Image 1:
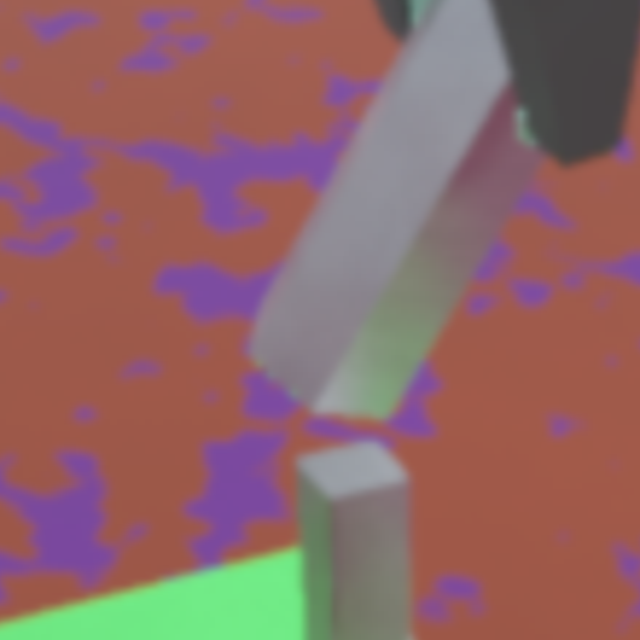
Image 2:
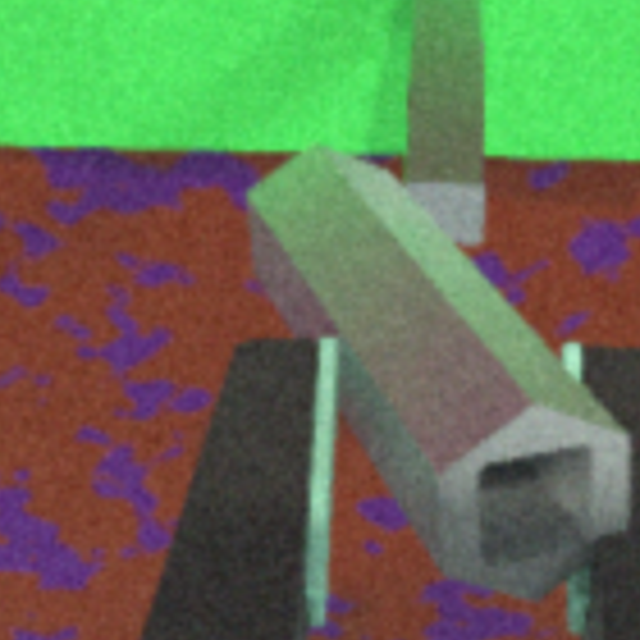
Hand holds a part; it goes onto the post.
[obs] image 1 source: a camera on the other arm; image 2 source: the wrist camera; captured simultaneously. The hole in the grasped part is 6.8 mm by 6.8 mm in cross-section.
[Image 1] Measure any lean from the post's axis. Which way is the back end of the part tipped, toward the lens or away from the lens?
Toward the lens
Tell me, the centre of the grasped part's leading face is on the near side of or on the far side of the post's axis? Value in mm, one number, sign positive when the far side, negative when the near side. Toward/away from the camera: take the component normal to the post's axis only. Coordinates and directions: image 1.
10
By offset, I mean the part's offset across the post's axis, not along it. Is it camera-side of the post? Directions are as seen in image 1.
No.
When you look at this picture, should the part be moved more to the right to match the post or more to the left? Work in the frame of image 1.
right
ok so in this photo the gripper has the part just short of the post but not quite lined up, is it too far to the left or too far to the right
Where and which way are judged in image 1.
too far to the left
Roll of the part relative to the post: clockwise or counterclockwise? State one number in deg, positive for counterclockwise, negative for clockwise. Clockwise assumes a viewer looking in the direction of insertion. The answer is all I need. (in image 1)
0
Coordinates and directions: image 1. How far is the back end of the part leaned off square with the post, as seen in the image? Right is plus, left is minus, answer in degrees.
26°
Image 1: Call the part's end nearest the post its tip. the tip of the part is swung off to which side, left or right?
left
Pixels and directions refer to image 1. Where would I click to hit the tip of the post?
(352, 468)
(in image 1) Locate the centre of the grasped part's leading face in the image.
(322, 364)
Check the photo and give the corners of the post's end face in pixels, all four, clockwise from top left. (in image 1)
(293, 458), (373, 439), (411, 478), (329, 498)
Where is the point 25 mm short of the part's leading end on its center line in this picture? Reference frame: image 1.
(475, 100)
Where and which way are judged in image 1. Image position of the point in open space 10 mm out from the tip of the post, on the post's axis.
(348, 343)
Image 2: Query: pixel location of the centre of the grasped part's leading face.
(320, 220)
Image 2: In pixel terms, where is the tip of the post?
(444, 213)
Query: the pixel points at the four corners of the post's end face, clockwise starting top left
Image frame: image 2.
(404, 182), (485, 184), (482, 243), (403, 242)
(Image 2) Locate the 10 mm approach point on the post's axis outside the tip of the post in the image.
(443, 302)
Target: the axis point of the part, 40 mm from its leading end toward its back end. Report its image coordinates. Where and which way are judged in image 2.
(501, 460)
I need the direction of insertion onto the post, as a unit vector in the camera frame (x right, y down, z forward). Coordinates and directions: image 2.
[0.02, -0.74, 0.68]
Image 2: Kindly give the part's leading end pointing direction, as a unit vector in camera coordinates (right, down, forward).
[-0.31, -0.42, 0.85]
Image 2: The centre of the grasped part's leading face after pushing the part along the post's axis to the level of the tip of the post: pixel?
(322, 191)
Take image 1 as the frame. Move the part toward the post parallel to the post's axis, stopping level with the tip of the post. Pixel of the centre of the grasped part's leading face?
(323, 404)
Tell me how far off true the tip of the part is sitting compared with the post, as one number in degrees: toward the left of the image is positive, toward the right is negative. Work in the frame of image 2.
18°
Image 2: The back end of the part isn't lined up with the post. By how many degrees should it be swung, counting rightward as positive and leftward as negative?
-18°
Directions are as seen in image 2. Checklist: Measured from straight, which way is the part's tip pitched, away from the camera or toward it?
The tip is pitched 22° away from the camera.
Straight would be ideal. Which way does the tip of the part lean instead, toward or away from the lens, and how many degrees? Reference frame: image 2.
Away from the lens, 22°
